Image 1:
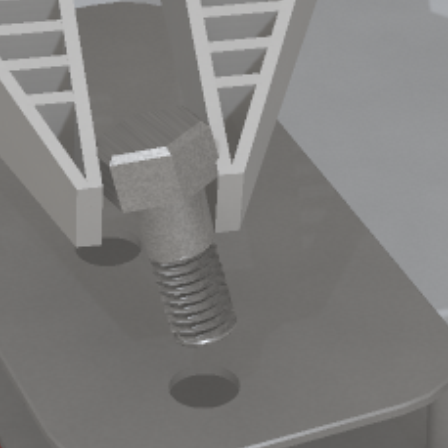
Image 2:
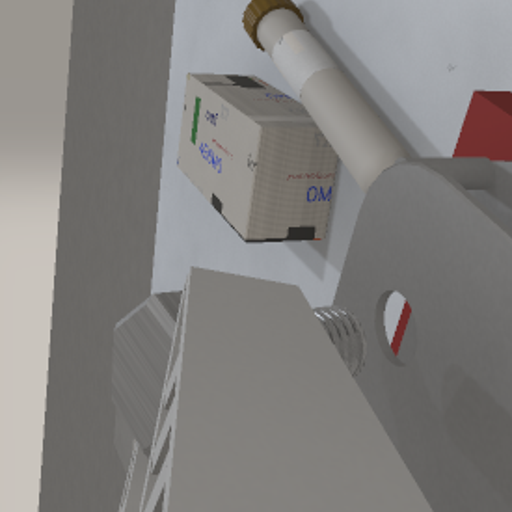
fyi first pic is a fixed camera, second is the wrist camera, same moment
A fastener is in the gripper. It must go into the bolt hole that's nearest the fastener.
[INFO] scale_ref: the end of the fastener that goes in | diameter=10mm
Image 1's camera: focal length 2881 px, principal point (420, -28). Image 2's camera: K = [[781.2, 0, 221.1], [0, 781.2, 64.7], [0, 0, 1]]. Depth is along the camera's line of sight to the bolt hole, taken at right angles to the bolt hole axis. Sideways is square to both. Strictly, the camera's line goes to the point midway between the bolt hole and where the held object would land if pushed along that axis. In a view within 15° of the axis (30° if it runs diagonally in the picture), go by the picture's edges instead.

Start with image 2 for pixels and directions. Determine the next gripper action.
Swing the fastener's rear end 2° toward the top of the picture and 17° further from the camera, pivoting on its tip. Shift the fastener 1.1 mm toward the top of the picture. Then push it straight in.
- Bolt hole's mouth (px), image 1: (204, 386)
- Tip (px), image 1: (205, 330)
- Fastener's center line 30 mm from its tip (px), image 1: (152, 147)
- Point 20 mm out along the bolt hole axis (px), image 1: (203, 273)
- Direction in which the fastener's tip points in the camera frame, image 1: [0.23, 0.91, 0.35]
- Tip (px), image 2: (341, 342)
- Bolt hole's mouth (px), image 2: (395, 328)
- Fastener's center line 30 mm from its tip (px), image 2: (163, 373)
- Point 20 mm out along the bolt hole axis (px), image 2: (269, 340)
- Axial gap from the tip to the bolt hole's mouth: 9.1 mm
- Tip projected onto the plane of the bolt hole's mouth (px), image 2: (397, 336)
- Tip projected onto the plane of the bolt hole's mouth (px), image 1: (206, 381)
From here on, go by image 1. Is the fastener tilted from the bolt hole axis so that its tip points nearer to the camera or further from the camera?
Nearer
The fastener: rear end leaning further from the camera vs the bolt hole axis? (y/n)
Yes
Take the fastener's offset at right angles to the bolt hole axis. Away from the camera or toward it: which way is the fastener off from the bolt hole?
away
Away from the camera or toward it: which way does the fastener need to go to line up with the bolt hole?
toward
